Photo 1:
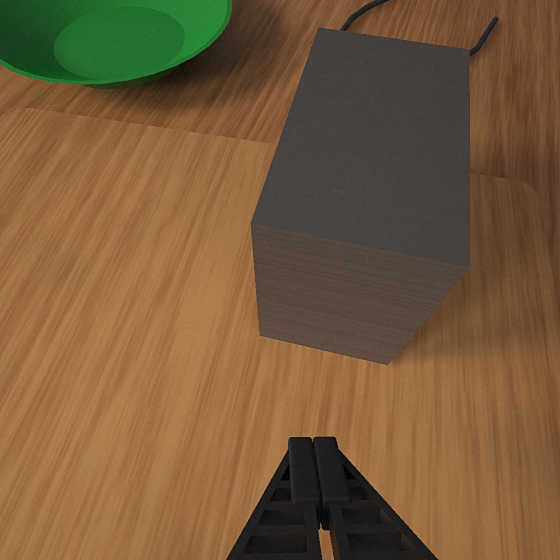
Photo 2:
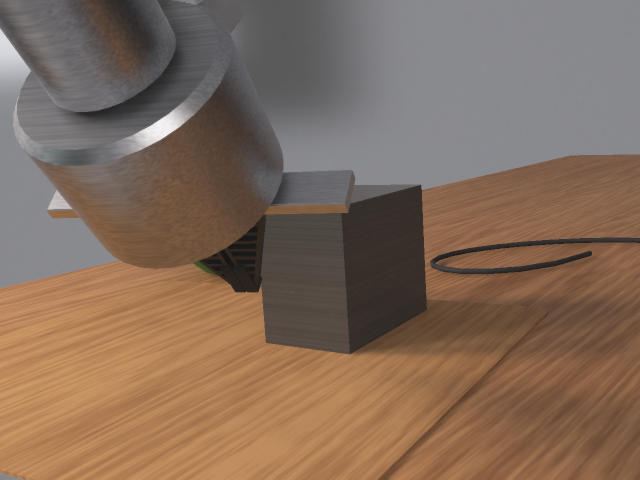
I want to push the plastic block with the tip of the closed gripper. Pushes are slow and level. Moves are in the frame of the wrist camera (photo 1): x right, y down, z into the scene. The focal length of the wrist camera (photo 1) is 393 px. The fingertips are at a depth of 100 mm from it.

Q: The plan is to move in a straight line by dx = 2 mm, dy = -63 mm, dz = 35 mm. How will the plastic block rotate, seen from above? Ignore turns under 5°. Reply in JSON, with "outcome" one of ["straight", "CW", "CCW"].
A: {"outcome": "CW"}

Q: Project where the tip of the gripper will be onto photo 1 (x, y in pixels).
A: (310, 223)

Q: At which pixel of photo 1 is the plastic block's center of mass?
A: (354, 205)

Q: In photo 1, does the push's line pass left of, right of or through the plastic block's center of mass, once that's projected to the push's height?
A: Left of it

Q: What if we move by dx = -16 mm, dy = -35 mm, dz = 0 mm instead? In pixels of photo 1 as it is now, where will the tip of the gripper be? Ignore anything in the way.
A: (247, 311)

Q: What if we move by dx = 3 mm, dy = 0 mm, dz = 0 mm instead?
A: (323, 450)
